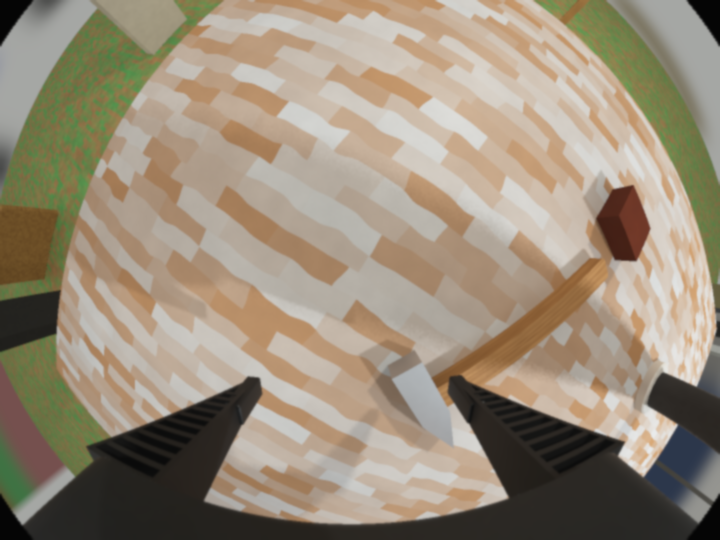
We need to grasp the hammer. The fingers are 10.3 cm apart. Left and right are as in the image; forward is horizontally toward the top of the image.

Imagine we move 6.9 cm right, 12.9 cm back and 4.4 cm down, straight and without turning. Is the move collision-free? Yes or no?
Yes

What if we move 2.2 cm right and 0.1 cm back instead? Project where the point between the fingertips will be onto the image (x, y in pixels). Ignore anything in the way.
[395, 390]

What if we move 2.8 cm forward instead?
[354, 341]

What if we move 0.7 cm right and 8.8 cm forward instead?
[369, 220]

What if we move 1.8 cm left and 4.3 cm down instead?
[327, 359]

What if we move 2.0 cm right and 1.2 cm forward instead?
[392, 369]

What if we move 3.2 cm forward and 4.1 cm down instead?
[354, 315]

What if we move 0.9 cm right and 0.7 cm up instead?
[373, 396]

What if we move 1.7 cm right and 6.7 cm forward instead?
[389, 263]
